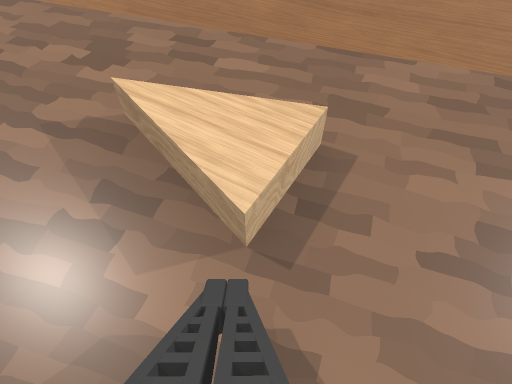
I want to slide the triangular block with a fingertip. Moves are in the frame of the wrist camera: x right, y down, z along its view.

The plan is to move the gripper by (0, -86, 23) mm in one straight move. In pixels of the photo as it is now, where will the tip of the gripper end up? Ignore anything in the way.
(233, 66)

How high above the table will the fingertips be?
53 mm

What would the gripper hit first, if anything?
Nothing
